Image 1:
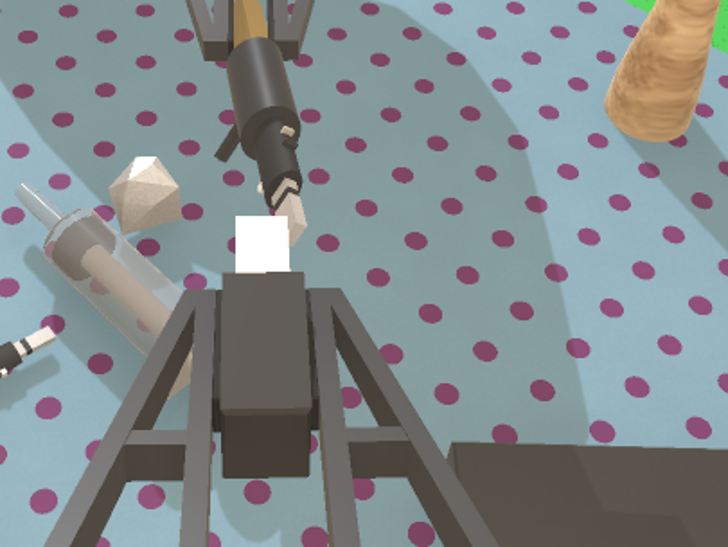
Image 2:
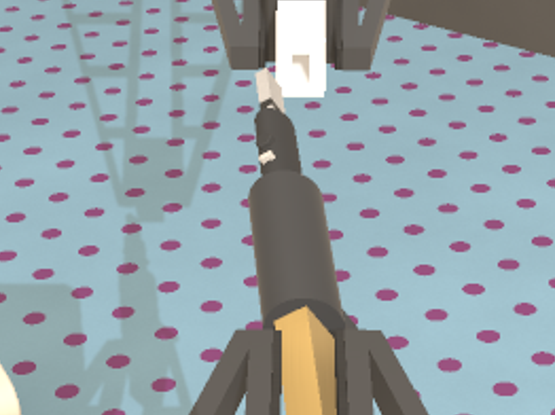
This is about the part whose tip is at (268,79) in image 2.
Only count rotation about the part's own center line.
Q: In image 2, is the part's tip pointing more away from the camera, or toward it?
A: away
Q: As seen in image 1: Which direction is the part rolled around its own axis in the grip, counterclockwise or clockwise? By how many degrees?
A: clockwise, 30 deg
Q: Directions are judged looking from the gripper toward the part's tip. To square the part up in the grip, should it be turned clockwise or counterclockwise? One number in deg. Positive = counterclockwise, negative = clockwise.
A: -30
